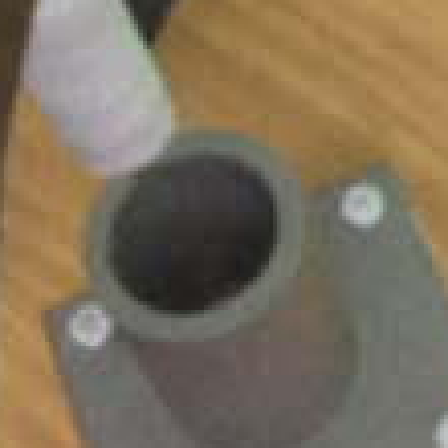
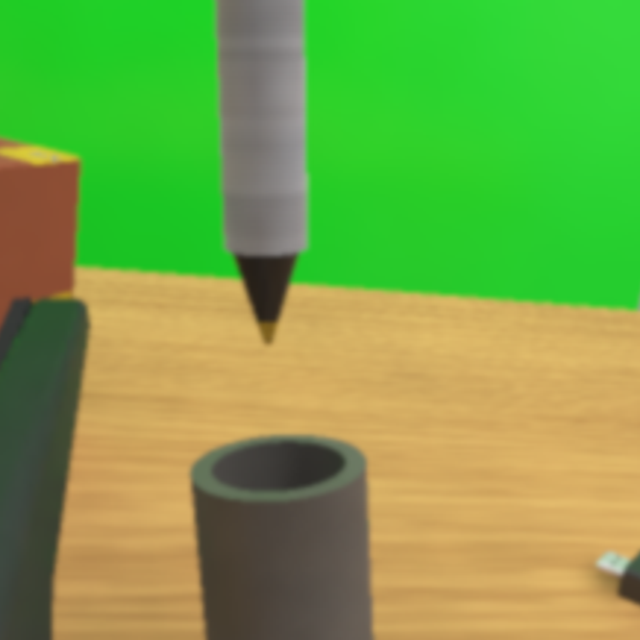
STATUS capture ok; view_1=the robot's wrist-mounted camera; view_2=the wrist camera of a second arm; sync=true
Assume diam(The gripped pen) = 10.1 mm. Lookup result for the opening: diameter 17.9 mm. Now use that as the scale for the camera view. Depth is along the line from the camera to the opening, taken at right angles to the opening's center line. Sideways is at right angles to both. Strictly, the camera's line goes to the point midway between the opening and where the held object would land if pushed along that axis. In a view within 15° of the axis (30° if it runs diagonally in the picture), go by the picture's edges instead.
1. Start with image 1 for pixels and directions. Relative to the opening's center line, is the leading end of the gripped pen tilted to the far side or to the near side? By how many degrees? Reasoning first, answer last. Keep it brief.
If it were straight, the gripped pen would be seen about 28° from end-on
It's seen about 25° from end-on
Its rear end leans 28 - 25 = 3° to the near side, so its leading end points to the far side
Answer: 3° to the far side
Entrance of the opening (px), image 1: [194, 232]
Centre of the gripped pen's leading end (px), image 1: [145, 173]
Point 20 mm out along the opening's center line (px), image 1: [152, 152]
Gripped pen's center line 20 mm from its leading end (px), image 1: [99, 89]
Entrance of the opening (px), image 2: [278, 464]
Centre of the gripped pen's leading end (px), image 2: [268, 343]
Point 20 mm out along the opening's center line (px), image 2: [269, 317]
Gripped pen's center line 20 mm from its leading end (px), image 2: [264, 183]
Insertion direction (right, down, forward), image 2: [0.04, 0.96, 0.29]
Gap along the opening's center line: 17.0 mm
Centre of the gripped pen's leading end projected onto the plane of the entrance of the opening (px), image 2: [276, 469]
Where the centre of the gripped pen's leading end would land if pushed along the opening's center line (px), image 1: [181, 239]

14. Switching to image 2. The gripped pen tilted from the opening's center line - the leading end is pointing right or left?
Left

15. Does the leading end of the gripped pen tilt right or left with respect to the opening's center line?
Left
